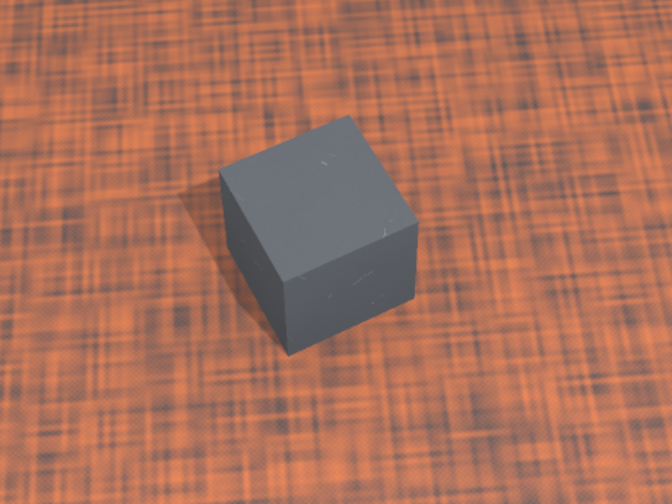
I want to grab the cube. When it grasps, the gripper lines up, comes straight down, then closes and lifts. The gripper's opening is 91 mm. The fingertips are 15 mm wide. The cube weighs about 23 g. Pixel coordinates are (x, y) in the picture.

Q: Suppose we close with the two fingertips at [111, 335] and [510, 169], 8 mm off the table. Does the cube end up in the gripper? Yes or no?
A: Yes
